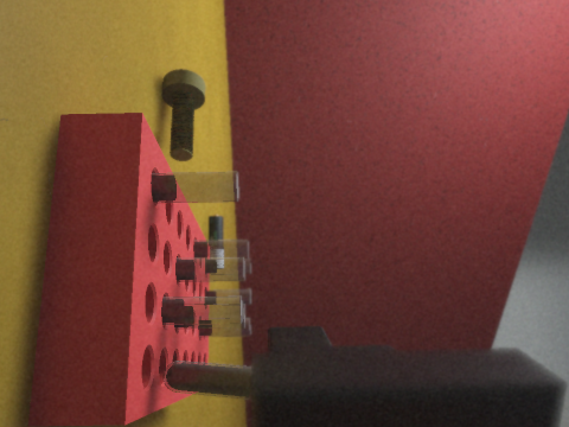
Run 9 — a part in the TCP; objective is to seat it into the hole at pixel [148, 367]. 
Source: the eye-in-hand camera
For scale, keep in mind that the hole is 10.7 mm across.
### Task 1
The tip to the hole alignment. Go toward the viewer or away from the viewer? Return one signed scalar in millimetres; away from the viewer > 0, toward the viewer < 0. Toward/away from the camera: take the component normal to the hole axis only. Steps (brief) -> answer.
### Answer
Tip at (164, 375), hole at (148, 367)
Gap along the axis ≈ 2.5 mm
Pushed straight in, it lands at (155, 375)
Its miss has a component of 7.8 px away from the viewer
Scale that way ≈ 0.98 px/mm
Offset = 7.8 / 0.98 = 8.0 mm
So: -8.0
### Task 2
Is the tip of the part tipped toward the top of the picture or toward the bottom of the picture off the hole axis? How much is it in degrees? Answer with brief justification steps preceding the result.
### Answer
Tip at (164, 375)
20 mm back along its center line: (232, 381)
If it were straight, that would be at (234, 374)
The difference has a component of 7.1 px toward the bottom of the picture
At about 3.69 px/mm, that's 7.1 / 3.69 = 1.9 mm
Its tail end leans asin(1.9 / 20) = 5° that way, so its tip points toward the top of the picture
So: up, 5°
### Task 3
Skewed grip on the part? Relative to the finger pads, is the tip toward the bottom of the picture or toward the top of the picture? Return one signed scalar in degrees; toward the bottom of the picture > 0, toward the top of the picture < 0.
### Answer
0
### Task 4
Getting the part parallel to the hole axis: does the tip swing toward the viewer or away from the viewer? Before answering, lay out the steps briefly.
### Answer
If it were straight, the part would be seen about 76° from end-on
It's seen about 66° from end-on
Its tail end leans 76 - 66 = 10° toward the viewer, so its tip points away from the viewer
So: toward
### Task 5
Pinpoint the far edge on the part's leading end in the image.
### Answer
(167, 375)
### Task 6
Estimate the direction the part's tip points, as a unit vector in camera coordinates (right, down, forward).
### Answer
[-0.98, -0.03, 0.20]
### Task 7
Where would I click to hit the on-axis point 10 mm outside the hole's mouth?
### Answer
(185, 366)
